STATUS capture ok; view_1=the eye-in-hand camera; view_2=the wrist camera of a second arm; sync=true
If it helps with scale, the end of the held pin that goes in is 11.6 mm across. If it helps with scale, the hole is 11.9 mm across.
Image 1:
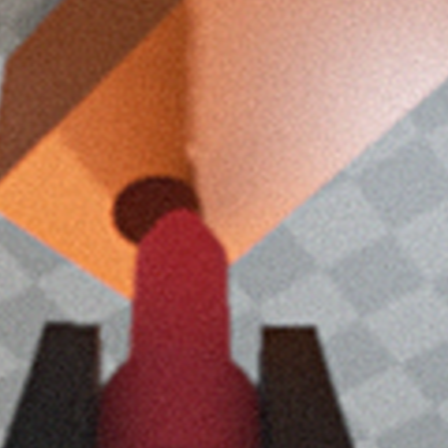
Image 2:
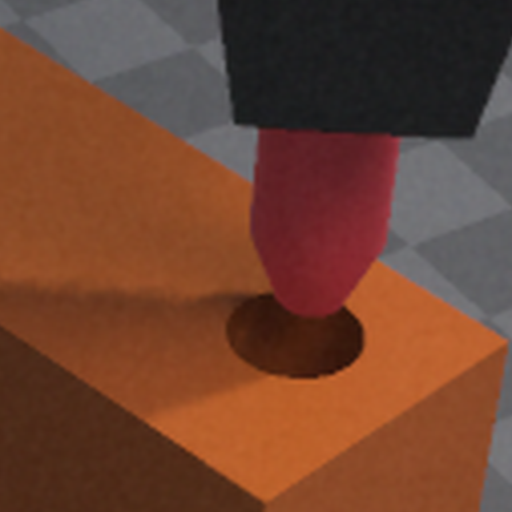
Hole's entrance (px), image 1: (157, 213)
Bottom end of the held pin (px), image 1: (181, 229)
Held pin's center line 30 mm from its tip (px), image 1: (179, 394)
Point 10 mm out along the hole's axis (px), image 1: (159, 261)
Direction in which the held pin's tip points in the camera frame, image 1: [0.01, -0.56, 0.83]
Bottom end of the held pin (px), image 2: (310, 293)
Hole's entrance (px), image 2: (295, 334)
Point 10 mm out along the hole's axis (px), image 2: (307, 237)
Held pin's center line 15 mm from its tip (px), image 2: (327, 151)
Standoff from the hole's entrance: 2 mm
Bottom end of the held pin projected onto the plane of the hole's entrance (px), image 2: (308, 312)
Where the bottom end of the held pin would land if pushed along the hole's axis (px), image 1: (181, 219)
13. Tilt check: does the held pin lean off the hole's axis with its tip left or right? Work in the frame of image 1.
Right
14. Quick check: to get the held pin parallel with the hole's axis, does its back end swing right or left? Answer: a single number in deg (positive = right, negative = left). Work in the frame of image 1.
3
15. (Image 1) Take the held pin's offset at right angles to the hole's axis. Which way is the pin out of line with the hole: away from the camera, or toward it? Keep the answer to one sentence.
It is out of line away from the camera.
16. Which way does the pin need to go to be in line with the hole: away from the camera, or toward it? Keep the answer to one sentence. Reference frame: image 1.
It needs to go toward the camera.
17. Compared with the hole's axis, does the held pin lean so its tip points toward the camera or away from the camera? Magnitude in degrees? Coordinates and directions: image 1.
Away, 1°
